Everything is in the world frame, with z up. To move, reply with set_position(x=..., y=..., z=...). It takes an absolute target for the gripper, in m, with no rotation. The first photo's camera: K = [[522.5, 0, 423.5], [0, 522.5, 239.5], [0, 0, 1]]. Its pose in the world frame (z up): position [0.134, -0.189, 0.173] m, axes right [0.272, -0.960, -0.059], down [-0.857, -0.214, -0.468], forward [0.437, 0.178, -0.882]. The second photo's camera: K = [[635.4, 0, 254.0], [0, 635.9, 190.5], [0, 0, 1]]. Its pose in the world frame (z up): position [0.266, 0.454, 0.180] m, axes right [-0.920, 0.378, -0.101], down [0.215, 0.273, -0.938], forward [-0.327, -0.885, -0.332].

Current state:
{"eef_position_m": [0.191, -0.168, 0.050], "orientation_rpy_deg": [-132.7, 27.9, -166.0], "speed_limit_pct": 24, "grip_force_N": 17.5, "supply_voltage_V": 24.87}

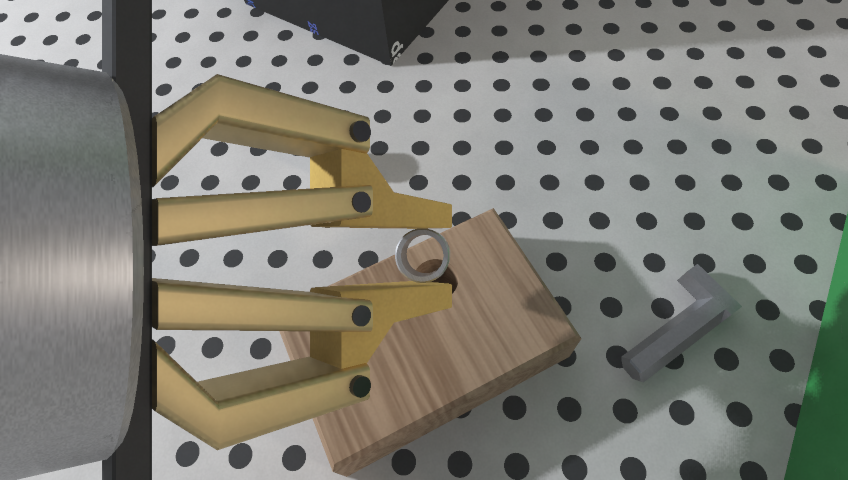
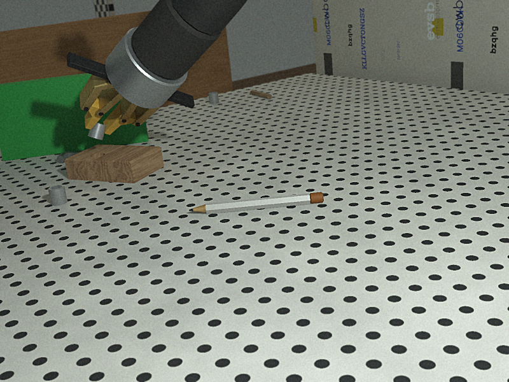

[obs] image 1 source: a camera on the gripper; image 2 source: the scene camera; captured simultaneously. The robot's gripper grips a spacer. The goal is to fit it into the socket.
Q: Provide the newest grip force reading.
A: 17.5 N
